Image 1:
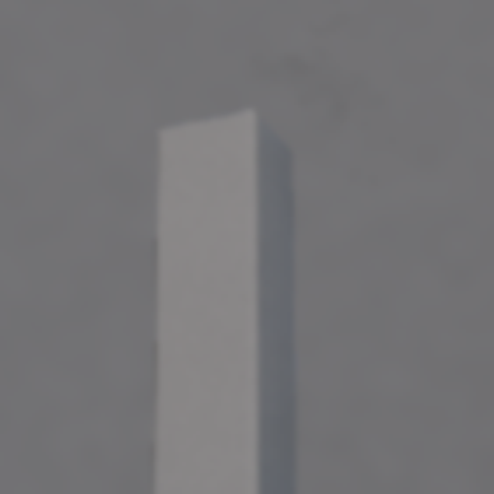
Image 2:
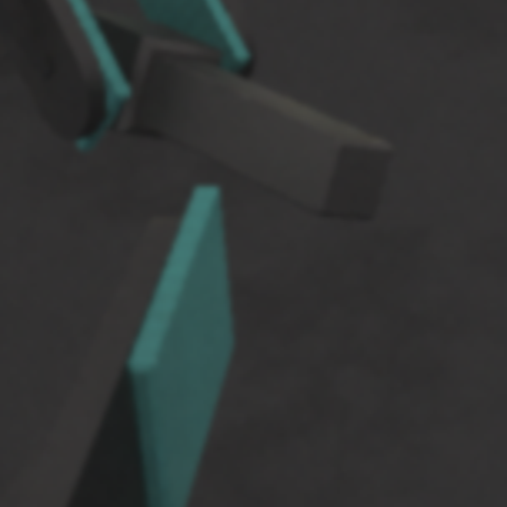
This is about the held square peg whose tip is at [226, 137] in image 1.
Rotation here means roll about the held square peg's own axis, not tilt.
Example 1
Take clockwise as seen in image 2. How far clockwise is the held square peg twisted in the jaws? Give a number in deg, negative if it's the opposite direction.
23.2

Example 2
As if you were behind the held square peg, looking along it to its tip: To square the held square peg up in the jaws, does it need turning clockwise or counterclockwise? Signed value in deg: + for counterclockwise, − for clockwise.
-23.2

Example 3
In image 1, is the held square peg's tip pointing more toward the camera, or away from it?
Away

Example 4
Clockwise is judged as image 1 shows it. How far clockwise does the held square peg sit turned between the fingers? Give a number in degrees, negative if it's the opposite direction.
-23.2

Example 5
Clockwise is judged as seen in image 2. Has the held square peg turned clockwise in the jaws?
Yes
